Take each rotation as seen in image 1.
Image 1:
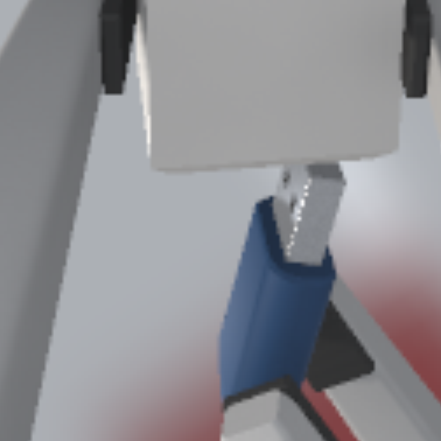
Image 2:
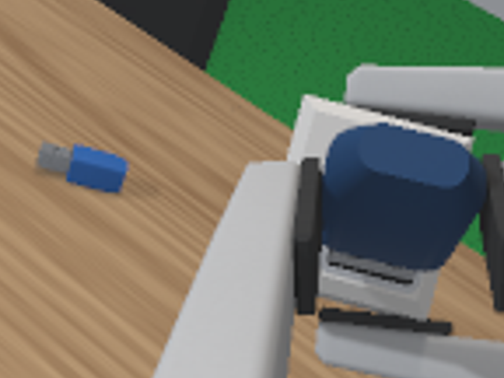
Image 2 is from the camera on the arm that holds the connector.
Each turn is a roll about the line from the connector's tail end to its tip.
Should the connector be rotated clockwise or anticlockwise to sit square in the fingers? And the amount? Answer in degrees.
clockwise, 13°
